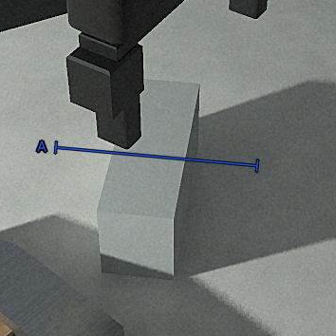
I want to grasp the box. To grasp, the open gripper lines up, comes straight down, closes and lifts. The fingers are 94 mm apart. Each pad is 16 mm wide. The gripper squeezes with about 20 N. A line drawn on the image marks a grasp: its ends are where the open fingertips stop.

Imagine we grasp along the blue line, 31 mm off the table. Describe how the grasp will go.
It's held firmly, and lifts cleanly.
